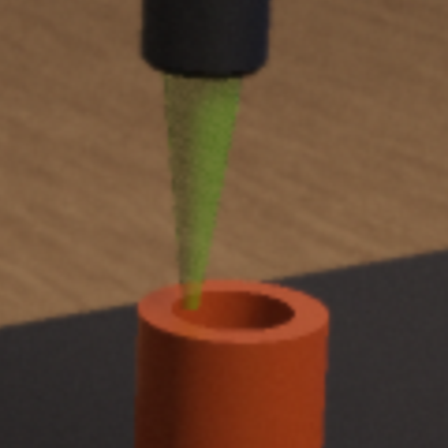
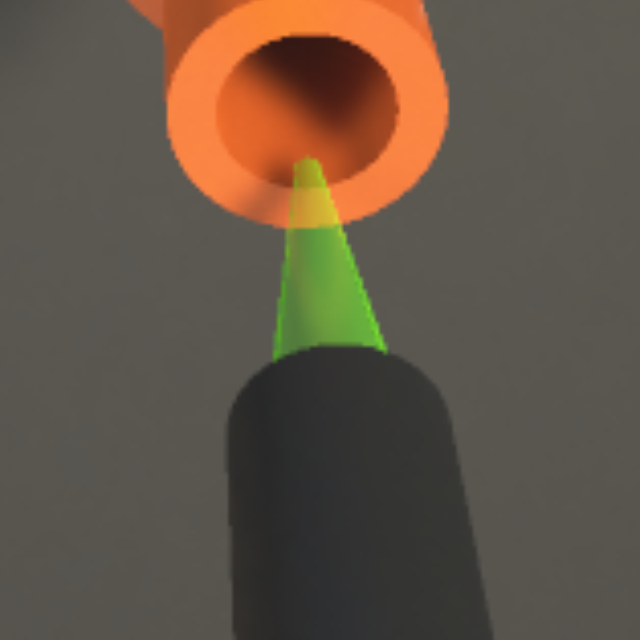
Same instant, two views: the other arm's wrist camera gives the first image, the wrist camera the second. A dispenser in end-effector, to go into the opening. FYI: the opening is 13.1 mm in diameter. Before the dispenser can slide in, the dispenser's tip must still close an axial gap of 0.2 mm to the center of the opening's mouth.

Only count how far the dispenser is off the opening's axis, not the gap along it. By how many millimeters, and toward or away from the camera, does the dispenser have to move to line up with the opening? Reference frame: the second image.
4.5 mm toward the camera.
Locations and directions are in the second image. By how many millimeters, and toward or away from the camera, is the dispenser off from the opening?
4.5 mm away from the camera.
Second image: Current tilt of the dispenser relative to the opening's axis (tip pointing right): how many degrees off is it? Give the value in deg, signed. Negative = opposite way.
1
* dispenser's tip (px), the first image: (189, 308)
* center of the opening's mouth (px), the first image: (233, 310)
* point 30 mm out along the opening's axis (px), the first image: (244, 32)
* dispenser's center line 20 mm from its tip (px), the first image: (200, 123)
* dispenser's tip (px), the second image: (307, 167)
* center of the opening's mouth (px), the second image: (307, 112)
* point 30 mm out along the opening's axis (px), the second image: (354, 416)
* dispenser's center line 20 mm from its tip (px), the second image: (329, 355)
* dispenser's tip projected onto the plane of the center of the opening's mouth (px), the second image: (307, 166)
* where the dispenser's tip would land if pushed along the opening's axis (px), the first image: (189, 309)
